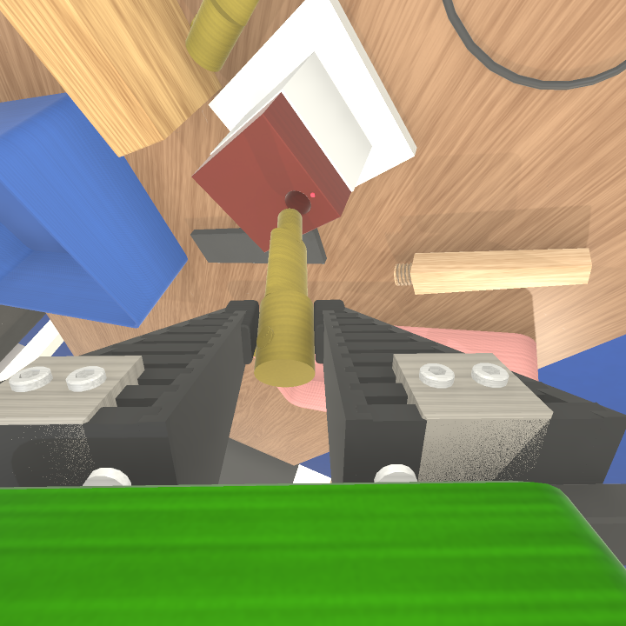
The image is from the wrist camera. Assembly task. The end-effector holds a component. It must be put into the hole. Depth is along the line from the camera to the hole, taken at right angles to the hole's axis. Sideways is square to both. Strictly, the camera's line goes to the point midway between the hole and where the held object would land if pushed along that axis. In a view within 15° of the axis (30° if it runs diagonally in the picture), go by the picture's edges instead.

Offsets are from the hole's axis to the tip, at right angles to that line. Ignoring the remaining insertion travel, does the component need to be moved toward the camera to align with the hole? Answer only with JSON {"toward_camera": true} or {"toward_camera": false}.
{"toward_camera": true}
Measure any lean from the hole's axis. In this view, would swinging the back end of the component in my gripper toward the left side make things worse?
No
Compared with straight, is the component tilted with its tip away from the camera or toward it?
It's tilted with its tip away from the camera.
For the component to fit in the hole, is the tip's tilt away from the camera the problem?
Yes
